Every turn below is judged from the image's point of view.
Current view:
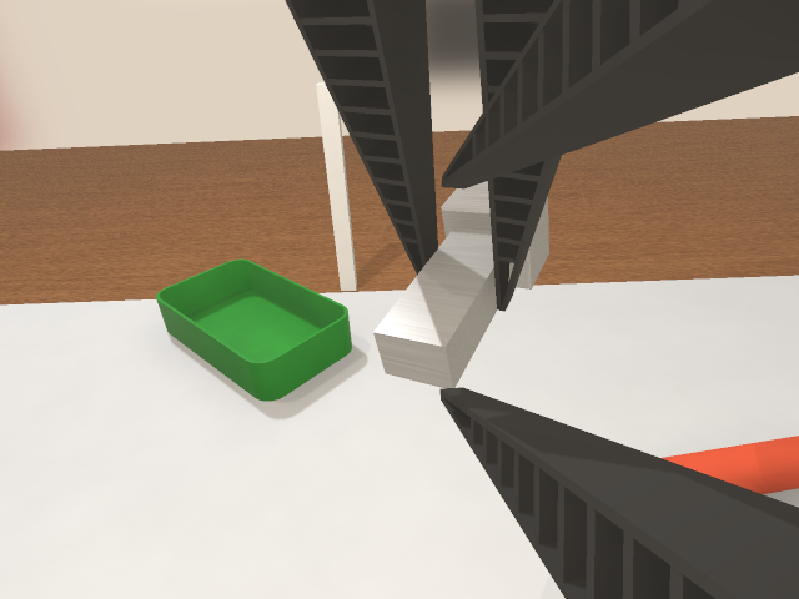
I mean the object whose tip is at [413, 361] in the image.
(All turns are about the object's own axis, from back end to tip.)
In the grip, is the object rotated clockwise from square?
no
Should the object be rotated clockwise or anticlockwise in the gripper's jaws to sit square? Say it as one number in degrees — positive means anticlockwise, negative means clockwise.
-5
